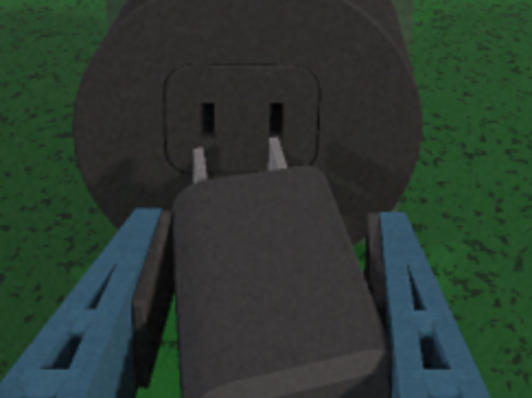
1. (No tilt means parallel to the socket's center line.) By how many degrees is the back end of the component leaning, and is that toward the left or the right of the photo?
13°, toward the right.
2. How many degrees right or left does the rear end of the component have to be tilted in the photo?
13° left.
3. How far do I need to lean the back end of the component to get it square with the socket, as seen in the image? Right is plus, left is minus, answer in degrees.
-13°
